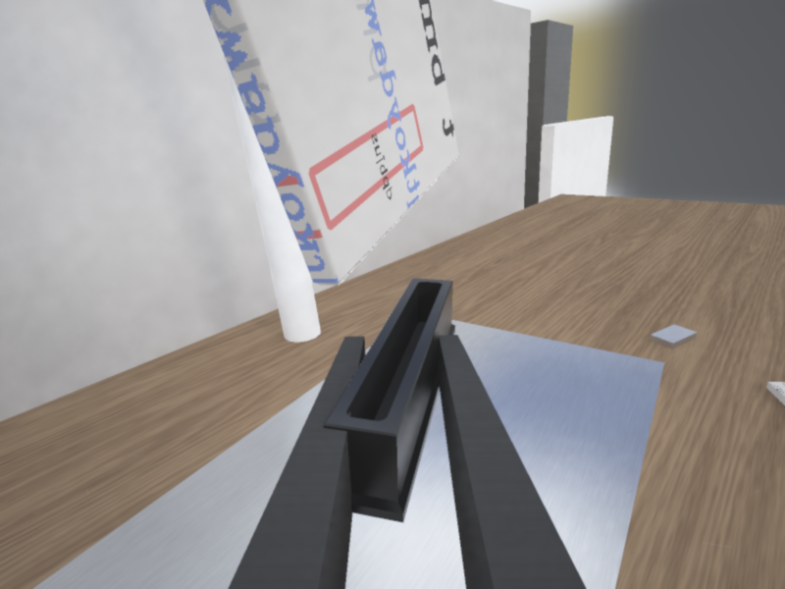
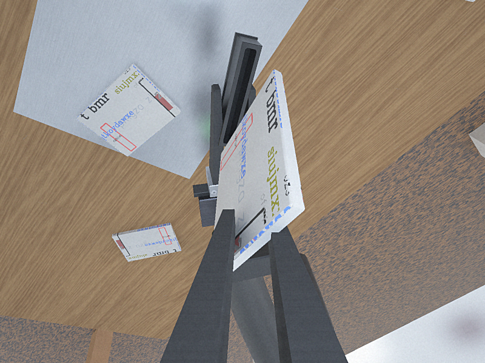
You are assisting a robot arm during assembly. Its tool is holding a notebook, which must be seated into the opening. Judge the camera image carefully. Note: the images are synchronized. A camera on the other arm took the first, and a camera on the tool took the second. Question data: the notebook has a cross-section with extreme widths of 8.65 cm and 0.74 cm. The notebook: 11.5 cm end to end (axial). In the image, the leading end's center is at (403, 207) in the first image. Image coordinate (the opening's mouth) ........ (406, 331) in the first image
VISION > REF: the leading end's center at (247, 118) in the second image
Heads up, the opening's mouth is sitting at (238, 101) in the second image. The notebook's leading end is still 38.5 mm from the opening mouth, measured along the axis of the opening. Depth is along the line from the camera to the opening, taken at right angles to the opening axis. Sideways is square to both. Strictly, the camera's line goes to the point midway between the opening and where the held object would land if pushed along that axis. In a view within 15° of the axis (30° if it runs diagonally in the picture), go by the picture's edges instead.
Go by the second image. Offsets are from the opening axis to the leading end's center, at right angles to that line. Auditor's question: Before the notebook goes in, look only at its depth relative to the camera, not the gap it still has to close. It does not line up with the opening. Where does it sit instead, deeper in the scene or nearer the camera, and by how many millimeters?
Nearer the camera, 3 mm

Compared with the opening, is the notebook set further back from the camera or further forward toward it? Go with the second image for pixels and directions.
Further forward

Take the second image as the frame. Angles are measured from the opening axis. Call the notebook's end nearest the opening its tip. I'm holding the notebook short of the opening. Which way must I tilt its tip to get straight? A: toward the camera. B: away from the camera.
B

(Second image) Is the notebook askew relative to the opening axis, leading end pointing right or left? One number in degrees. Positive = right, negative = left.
15

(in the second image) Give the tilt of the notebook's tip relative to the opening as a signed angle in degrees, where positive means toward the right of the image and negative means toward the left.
+15°

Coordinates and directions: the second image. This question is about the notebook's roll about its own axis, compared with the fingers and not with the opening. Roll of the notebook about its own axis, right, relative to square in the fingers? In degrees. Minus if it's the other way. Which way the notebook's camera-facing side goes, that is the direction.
29

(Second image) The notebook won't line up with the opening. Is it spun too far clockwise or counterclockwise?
It's spun 12° too far clockwise.
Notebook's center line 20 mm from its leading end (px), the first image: (385, 137)
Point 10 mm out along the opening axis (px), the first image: (406, 302)
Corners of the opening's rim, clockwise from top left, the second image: (245, 47), (257, 49), (232, 144), (222, 143)
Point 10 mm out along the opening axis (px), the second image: (240, 106)
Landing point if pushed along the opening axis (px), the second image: (237, 98)
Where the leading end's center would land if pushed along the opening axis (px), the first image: (405, 327)
